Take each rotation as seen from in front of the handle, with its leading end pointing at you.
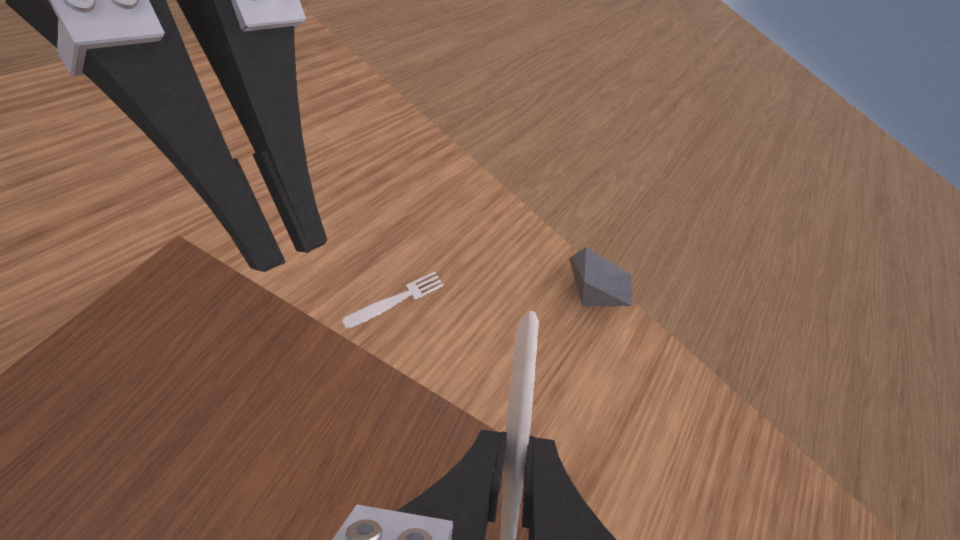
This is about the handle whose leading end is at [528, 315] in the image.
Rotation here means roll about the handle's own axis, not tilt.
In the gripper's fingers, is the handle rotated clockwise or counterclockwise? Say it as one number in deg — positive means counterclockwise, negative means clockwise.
+23.8
